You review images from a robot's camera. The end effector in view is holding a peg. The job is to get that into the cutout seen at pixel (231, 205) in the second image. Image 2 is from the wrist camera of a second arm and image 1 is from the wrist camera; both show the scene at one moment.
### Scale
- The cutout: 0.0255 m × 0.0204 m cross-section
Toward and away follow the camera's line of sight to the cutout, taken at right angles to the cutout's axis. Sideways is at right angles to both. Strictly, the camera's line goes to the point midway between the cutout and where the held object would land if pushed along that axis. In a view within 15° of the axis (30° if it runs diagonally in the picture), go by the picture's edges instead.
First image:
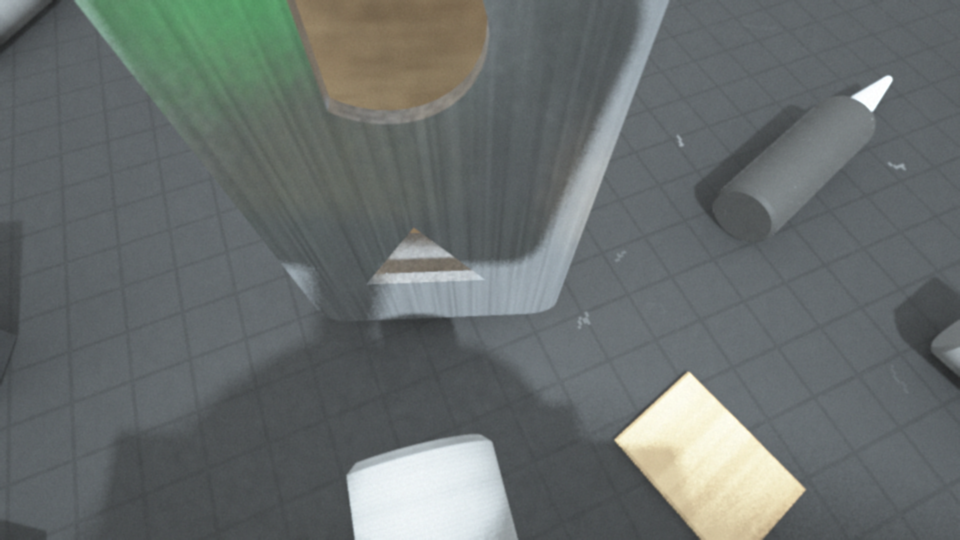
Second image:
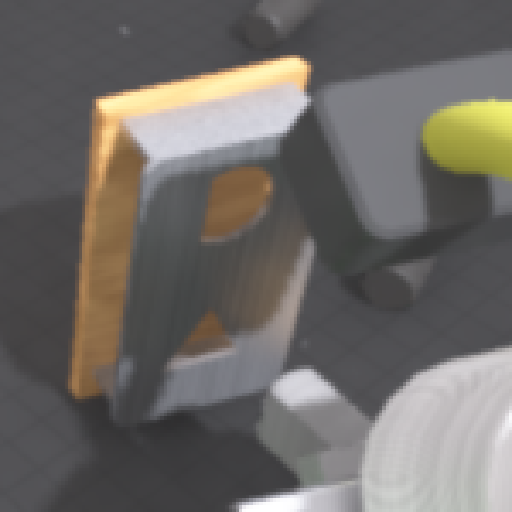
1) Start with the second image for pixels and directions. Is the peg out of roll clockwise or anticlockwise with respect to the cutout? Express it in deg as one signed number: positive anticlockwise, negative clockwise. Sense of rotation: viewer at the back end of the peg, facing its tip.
1

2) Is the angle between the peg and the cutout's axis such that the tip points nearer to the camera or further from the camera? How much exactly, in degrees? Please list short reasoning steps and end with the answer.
If it were straight, the peg would be seen about 58° from end-on
It's seen about 66° from end-on
Its back end leans 66 - 58 = 8° further from the camera, so its tip points nearer to the camera
=> nearer, 8°

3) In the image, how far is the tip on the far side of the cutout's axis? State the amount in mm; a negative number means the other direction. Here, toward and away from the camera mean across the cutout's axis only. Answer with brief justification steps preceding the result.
The second image: tip at [278, 400], cutout at [231, 205]
The first image: tip at [410, 456], cutout at [371, 39]
Let g be the gap along the axis, d the offset away from the second image's camera, and s the offset to the right in the second image
s ≈ -22.2 mm
In the second image it looks 49.7 mm out along the axis: 0.76 g + 0.65 d + 0.03 s = 49.7
In the first image it looks 10.1 mm across the axis (right is positive): 0.76 d + 0.65 s = 10.1
Solving: g = 38.7 mm, d = 32.3 mm
=> 32.3

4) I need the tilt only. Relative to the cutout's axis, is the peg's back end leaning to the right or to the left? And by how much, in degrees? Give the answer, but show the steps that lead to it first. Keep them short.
Tip at [278, 400]
10 mm back along its center line: [304, 424]
If it were straight, that would be at [298, 426]
The difference has a component of 6.3 px to the right
At about 3.81 px/mm, that's 6.3 / 3.81 = 1.7 mm
Its back end leans asin(1.7 / 10) = 10° that way, so its tip points to the left
=> right, 10°
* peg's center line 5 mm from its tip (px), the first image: [417, 493]
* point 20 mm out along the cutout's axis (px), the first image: [359, 189]
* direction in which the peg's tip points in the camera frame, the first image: [-0.26, -0.87, 0.42]
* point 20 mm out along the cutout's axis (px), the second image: [269, 250]
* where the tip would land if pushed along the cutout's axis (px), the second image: [211, 309]
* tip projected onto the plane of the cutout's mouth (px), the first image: [414, 228]
